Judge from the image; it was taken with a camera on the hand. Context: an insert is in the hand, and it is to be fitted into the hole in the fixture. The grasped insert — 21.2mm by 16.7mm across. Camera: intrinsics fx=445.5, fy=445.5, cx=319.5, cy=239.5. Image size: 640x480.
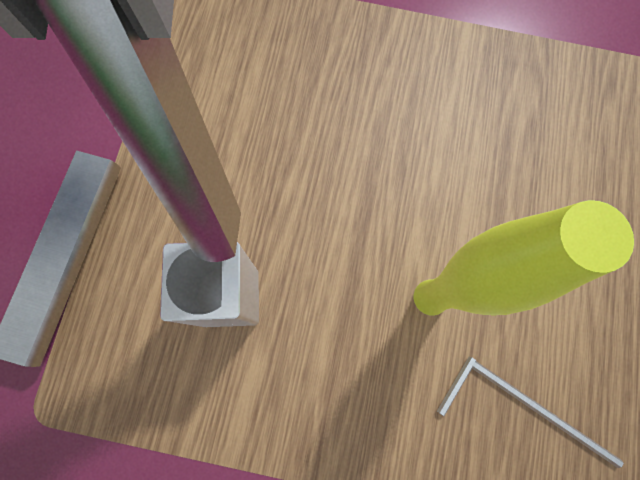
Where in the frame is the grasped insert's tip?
[220, 234]
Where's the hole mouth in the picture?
[200, 280]
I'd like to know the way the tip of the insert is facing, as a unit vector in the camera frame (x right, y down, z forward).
[0.10, 0.55, 0.83]
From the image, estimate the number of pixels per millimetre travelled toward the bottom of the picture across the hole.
2.8
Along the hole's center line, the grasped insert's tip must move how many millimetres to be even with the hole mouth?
13 mm
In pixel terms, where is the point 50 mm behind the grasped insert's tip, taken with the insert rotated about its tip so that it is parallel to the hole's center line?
[177, 181]
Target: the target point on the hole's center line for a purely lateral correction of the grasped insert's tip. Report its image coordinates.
[190, 274]
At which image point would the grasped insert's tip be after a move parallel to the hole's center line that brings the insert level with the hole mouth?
[227, 243]
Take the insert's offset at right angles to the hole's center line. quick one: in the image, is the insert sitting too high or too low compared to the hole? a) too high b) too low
a
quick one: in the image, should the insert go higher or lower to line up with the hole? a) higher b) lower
b
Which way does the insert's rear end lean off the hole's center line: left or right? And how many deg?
left, 7°
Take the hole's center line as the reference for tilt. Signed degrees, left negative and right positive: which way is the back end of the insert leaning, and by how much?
-7°
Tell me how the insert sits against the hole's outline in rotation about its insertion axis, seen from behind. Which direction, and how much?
Clockwise, 2 degrees
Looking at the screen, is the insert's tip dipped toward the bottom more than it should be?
Yes
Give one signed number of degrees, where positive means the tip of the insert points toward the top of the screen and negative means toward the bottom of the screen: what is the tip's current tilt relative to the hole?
-21
